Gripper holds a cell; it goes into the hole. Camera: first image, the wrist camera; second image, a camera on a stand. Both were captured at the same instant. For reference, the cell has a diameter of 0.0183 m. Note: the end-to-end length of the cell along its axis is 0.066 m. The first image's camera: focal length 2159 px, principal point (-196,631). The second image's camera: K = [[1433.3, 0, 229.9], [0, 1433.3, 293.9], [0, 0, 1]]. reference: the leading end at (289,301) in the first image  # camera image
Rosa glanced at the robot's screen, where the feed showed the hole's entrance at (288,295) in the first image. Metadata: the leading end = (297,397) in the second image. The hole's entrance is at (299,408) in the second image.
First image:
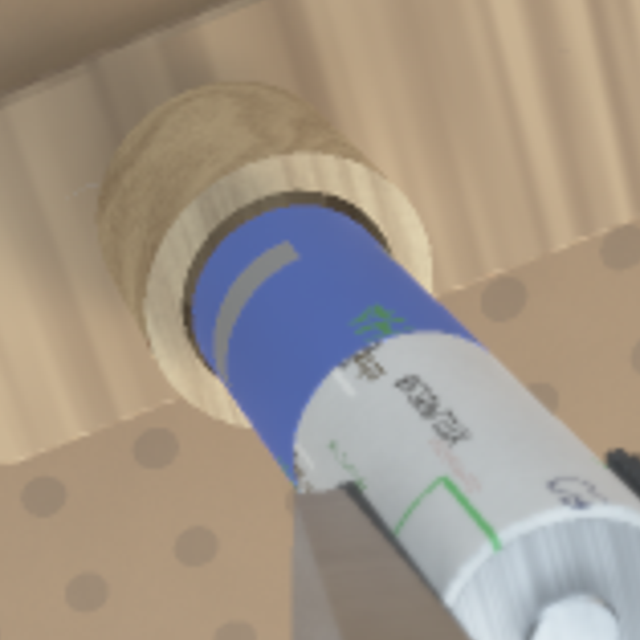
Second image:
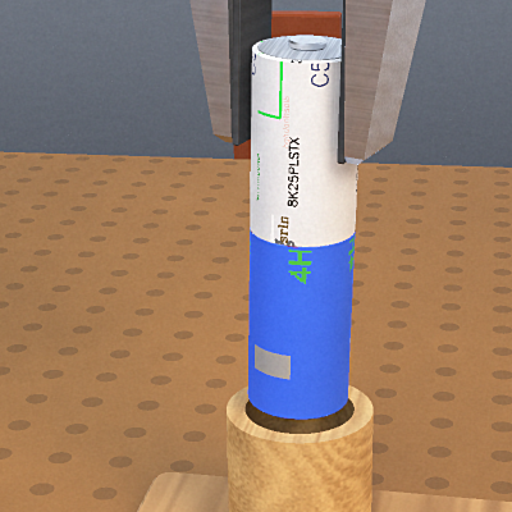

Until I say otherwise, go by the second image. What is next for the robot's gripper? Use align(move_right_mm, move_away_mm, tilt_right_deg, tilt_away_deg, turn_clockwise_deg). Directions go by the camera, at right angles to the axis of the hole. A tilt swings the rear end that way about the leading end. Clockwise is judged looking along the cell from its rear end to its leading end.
align(0.3, -0.5, -2, 1, 0)

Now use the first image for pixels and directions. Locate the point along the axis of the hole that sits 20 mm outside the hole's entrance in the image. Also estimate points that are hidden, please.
(347,373)

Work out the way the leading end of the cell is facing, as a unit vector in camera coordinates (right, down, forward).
[-0.08, -0.47, 0.88]

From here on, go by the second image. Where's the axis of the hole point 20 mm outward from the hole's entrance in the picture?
(299,307)

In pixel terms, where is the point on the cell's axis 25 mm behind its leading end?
(301,270)

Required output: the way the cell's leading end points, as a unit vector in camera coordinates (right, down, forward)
[-0.01, 0.92, 0.40]

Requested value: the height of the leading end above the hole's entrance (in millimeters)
2.1

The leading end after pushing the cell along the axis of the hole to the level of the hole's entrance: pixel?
(297,407)

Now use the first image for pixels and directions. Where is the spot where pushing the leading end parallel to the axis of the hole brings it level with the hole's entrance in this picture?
(283,293)
